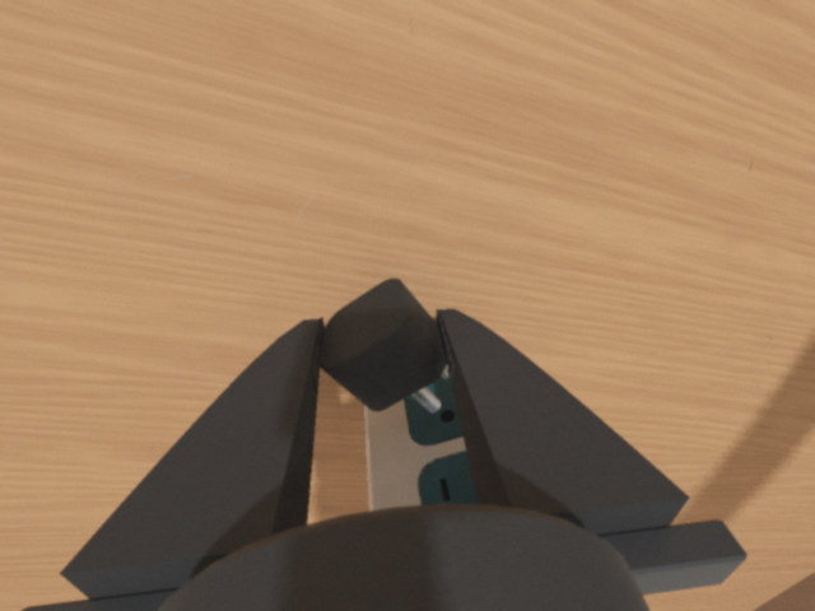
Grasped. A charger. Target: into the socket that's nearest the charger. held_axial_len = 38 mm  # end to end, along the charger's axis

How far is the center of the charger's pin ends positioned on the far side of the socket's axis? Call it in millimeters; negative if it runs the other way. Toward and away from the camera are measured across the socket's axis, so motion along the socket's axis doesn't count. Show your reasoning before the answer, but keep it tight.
Tip at (432, 392), socket at (443, 402)
Gap along the axis ≈ 10.9 mm
Pushed straight in, it lands at (439, 413)
Its miss has a component of 8.7 px nearer to the camera
Scale that way ≈ 2.33 px/mm
Offset = 8.7 / 2.33 = 3.7 mm
So: -3.7

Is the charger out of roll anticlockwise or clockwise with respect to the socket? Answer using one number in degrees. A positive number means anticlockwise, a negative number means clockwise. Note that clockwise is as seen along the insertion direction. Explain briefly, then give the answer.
Across its tip, its midline runs from (414, 402) to (450, 382)
Matched to the socket, that would run from (414, 403) to (450, 382)
So it's rolled about 2° clockwise
So: -2

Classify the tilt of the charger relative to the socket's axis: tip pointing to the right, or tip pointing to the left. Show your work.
Tip at (432, 392)
30 mm back along its center line: (377, 337)
If it were straight, that would be at (409, 324)
The difference has a component of 34.4 px to the left
At about 3.46 px/mm, that's 34.4 / 3.46 = 9.9 mm
Its tail end leans asin(9.9 / 30) = 19° that way, so its tip points to the right
So: Right

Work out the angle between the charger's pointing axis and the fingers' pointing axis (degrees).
91 degrees

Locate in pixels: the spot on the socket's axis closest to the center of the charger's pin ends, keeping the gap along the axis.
(437, 382)
